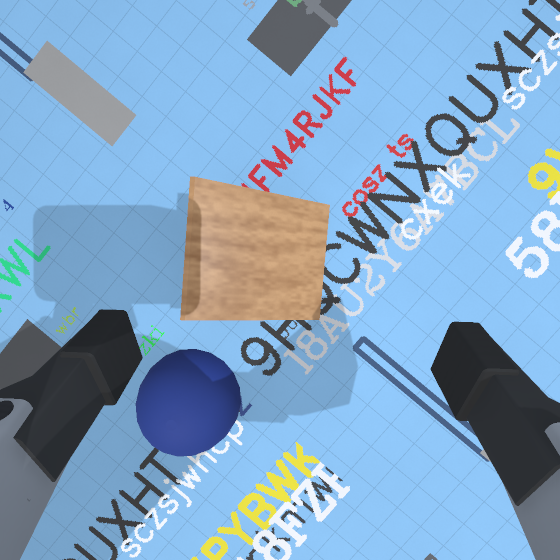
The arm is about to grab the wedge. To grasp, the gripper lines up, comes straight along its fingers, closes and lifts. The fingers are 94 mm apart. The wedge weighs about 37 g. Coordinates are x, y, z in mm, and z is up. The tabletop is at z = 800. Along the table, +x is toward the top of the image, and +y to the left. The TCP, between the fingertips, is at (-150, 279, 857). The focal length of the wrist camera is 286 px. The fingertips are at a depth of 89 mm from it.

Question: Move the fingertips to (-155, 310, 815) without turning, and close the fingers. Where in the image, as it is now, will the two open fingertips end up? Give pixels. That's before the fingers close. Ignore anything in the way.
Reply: (117, 325) and (320, 332)

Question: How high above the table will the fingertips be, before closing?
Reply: 15 mm

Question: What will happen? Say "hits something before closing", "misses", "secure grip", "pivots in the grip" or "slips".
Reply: slips

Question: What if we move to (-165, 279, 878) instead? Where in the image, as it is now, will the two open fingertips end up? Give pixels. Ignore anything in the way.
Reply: (90, 419) and (485, 437)

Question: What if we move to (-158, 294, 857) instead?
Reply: (90, 361) and (389, 373)

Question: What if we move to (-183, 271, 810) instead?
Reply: (205, 380) and (401, 388)
